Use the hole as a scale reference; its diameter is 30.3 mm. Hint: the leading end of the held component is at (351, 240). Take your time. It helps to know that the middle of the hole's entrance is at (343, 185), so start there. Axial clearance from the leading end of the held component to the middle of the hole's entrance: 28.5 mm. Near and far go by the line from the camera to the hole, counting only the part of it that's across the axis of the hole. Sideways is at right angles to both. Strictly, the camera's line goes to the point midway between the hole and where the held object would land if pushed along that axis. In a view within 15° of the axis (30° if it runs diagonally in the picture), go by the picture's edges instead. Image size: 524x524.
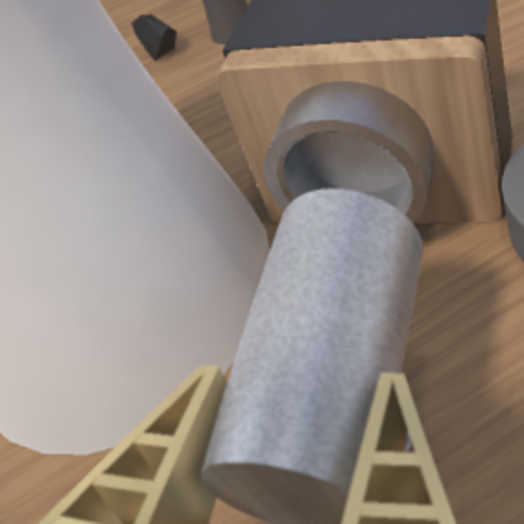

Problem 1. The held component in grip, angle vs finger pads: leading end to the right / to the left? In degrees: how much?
1° right
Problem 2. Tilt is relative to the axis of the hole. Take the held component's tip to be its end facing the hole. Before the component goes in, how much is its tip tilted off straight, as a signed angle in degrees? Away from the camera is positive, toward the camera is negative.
-2°
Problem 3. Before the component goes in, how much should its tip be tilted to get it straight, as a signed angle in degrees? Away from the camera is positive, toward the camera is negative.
+2°
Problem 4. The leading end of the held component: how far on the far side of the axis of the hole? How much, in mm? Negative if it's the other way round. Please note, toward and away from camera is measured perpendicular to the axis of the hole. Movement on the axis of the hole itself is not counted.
-15.6
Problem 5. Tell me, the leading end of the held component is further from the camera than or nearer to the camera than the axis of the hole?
nearer
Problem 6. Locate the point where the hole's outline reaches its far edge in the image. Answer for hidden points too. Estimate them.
(333, 225)
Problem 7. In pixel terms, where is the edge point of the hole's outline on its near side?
(356, 139)
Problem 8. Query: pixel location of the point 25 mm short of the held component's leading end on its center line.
(323, 347)
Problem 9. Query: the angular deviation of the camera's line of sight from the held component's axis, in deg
52
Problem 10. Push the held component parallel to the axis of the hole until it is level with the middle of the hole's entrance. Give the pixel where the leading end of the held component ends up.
(377, 144)
